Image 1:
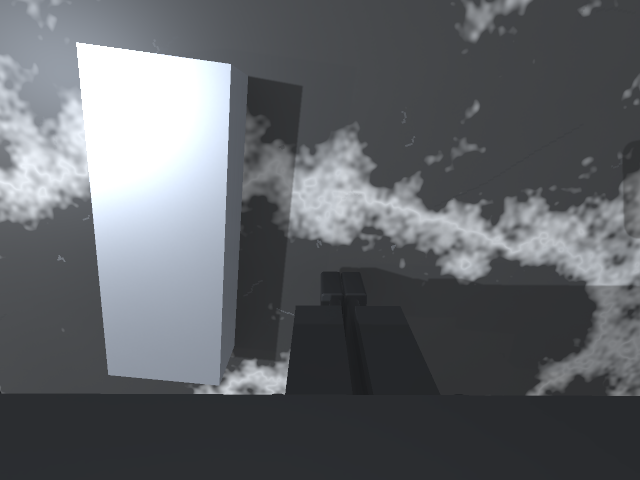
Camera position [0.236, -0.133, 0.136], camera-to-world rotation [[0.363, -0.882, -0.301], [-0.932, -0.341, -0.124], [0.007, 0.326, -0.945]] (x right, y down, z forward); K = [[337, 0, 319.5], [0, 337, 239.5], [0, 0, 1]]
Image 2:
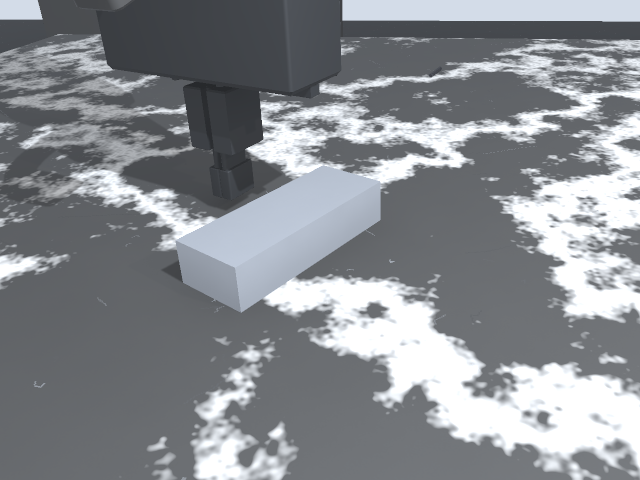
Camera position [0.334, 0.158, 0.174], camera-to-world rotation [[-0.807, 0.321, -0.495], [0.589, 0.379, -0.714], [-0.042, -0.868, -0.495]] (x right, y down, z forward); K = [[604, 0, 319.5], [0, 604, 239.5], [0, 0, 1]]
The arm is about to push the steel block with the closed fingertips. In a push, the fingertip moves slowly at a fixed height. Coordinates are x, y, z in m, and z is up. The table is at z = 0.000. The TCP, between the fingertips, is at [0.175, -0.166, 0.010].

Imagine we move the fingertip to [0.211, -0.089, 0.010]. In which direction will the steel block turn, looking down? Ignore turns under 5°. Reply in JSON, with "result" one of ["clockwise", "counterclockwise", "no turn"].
{"result": "counterclockwise"}
